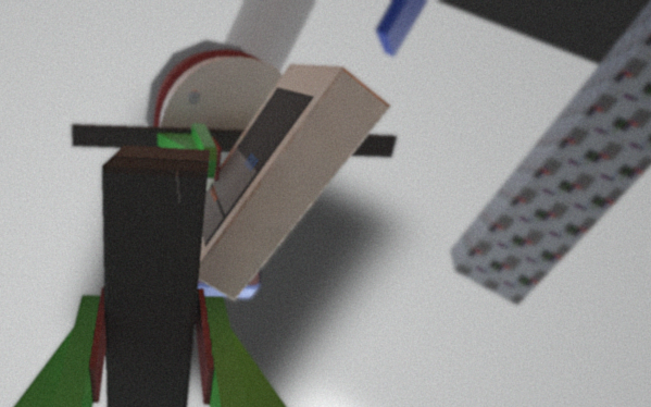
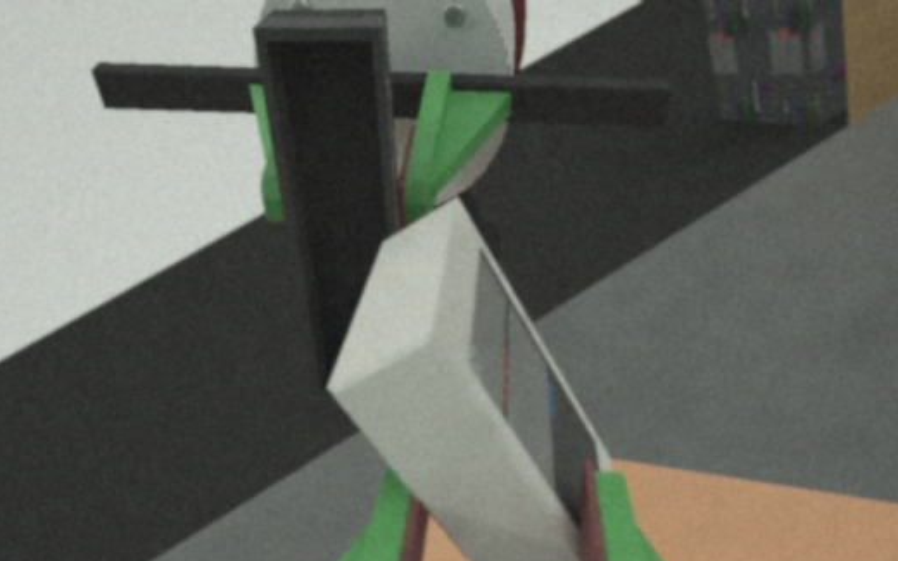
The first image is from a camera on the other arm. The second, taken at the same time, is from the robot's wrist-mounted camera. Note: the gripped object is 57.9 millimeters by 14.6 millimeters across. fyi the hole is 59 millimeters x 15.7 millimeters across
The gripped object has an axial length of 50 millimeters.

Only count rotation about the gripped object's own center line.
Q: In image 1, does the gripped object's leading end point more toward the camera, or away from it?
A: toward
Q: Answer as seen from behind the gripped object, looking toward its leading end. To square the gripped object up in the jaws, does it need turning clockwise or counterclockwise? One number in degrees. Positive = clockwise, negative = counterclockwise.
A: 30
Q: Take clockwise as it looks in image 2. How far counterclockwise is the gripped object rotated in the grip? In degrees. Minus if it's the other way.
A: 30
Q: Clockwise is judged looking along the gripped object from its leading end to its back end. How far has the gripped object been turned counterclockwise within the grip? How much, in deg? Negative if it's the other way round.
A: -30
